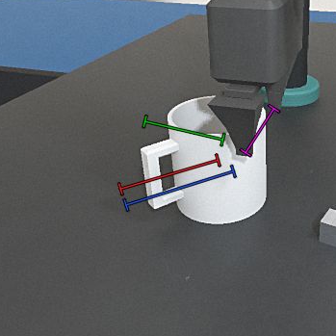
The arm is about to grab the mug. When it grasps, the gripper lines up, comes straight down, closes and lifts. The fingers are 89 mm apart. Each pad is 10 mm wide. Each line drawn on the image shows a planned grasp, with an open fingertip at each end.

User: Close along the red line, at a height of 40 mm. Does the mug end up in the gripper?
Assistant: Yes
